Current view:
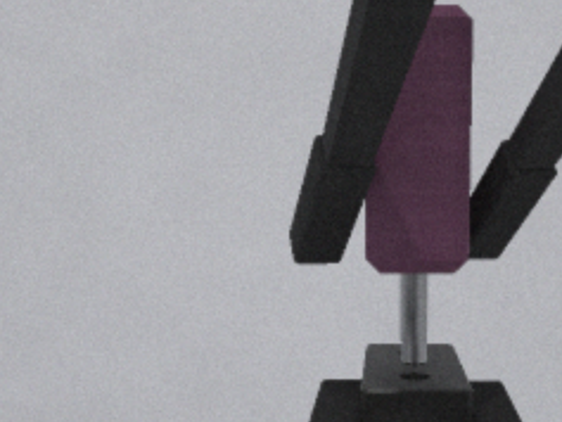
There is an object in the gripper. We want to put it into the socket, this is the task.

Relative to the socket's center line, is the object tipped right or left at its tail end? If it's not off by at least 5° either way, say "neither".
neither
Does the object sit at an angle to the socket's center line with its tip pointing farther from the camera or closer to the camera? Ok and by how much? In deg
0°
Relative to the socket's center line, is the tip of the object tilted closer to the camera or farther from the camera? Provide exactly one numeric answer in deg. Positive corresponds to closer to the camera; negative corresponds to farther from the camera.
0
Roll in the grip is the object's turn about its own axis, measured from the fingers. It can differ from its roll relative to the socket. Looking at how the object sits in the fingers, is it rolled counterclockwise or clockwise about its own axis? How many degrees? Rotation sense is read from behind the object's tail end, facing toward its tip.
clockwise, 19°
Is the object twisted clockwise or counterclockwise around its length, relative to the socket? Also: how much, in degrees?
0°
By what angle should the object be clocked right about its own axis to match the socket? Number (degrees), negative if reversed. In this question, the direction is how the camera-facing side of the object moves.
0
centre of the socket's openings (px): (413, 363)
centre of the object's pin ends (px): (412, 351)
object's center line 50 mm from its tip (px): (414, 71)
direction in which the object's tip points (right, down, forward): [0.00, 0.99, 0.13]
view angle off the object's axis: 78°
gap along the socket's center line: 2 mm
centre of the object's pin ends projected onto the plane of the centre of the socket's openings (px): (412, 363)
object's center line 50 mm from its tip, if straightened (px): (415, 71)
